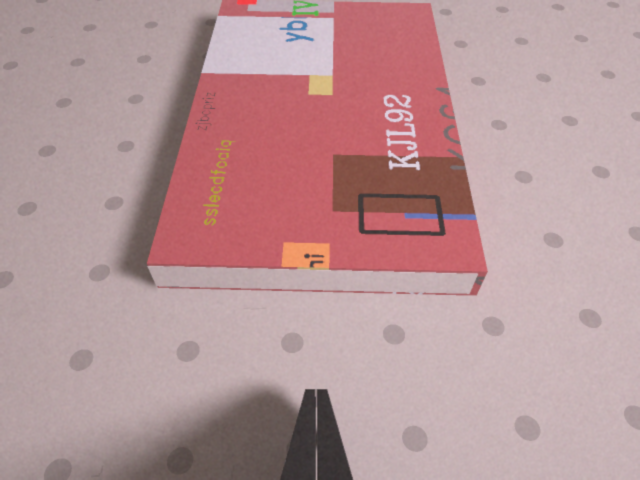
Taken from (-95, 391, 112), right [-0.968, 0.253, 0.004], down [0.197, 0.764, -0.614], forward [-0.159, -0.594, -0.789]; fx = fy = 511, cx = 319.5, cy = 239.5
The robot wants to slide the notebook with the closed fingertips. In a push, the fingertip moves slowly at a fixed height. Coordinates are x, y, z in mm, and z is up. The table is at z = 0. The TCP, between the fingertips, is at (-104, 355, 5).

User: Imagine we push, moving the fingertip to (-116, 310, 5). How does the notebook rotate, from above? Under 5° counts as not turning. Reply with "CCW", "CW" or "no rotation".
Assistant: no rotation

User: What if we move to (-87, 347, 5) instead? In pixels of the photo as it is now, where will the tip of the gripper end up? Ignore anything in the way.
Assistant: (231, 398)

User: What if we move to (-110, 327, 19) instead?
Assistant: (313, 264)
